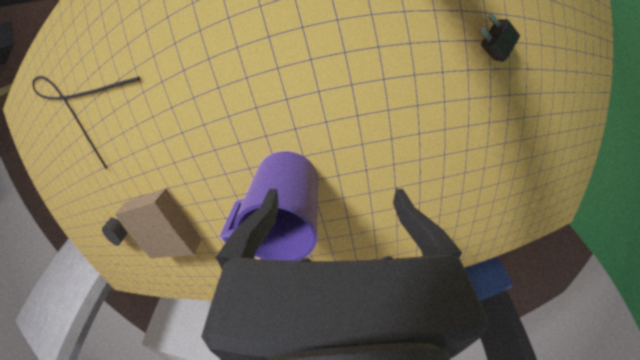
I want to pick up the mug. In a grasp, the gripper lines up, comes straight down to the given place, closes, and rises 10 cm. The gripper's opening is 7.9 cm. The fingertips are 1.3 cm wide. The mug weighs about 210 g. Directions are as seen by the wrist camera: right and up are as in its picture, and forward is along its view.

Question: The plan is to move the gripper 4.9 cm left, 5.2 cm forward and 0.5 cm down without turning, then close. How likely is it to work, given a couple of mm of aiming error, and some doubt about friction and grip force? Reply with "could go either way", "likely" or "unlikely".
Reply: could go either way

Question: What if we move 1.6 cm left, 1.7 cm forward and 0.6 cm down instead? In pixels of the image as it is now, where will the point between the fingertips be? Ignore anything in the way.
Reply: (313, 202)

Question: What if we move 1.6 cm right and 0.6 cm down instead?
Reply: (360, 205)

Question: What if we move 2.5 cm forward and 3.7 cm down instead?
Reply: (334, 241)

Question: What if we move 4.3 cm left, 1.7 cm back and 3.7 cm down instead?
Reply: (269, 257)
